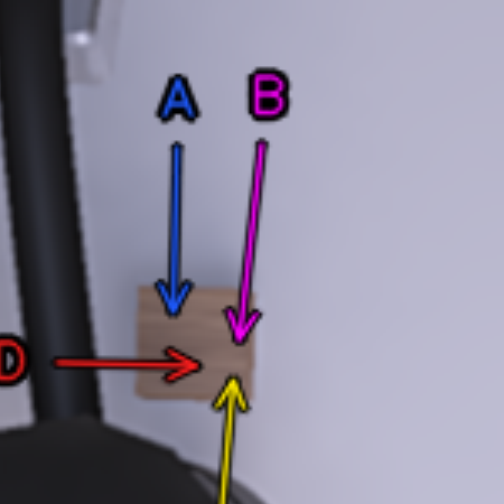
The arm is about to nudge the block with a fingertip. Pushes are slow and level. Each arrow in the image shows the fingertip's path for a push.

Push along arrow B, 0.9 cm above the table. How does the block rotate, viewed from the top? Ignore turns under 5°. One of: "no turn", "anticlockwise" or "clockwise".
clockwise

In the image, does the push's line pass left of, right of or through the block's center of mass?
Right of it

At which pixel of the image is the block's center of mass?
(196, 344)

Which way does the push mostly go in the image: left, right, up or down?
down

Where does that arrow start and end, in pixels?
From (261, 143) to (239, 338)
